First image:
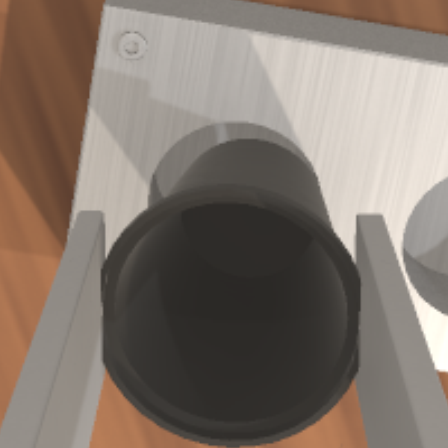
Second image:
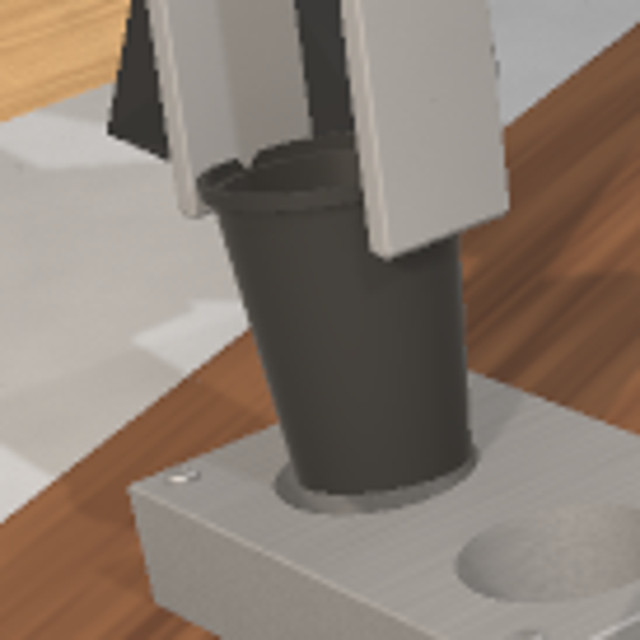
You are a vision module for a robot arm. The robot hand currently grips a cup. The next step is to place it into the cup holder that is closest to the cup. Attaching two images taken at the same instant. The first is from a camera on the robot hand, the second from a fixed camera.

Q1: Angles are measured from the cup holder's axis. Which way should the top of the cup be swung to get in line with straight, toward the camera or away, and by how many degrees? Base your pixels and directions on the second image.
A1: Toward the camera, 6°

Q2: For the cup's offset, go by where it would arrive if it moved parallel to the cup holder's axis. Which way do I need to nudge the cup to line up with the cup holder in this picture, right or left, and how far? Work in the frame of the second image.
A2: Left, 1.1 mm

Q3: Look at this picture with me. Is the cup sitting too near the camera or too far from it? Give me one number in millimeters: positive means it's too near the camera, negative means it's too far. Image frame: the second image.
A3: +2.2 mm

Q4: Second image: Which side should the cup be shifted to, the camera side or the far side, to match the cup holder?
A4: The far side, 2.2 mm.
